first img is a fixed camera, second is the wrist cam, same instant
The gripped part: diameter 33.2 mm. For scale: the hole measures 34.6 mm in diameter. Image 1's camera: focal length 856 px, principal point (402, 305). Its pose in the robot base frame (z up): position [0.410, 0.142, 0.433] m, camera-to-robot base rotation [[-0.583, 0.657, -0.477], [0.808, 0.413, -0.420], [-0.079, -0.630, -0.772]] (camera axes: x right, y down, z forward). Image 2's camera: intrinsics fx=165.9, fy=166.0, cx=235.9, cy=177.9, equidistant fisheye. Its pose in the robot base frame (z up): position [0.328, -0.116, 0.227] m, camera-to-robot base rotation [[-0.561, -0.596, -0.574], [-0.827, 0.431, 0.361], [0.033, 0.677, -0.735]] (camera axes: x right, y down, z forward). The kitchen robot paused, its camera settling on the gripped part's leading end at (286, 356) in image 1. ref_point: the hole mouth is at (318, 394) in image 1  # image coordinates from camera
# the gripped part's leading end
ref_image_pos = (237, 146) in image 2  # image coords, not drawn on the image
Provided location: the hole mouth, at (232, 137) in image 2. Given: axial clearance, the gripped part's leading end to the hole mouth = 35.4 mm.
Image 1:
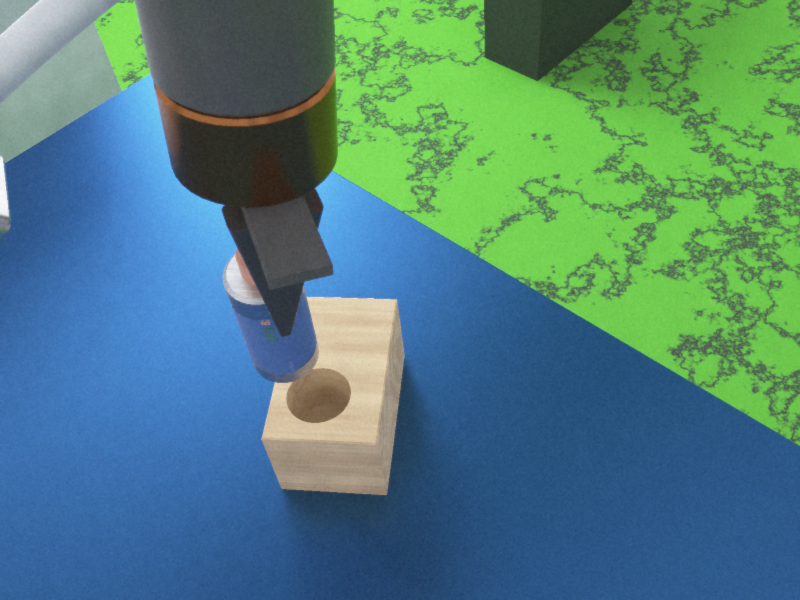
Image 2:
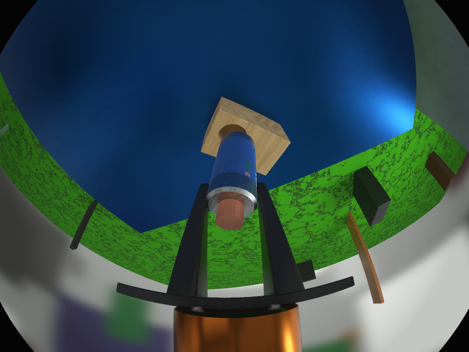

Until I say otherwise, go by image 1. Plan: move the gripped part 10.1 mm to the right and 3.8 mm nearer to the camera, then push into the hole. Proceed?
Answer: Not yet. Tilt the gripped part's back end 5° further from the camera, pivoting on its leading end. Then make that move, and slide it straight in.
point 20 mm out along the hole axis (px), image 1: (312, 373)
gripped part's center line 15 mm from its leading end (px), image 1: (281, 340)
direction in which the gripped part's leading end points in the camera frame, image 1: [0.05, 0.56, 0.83]
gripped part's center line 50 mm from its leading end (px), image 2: (233, 182)
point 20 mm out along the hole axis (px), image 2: (232, 146)
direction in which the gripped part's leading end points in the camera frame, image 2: [0.06, -0.68, 0.73]
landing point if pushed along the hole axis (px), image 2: (236, 129)
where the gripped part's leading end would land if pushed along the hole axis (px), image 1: (298, 394)
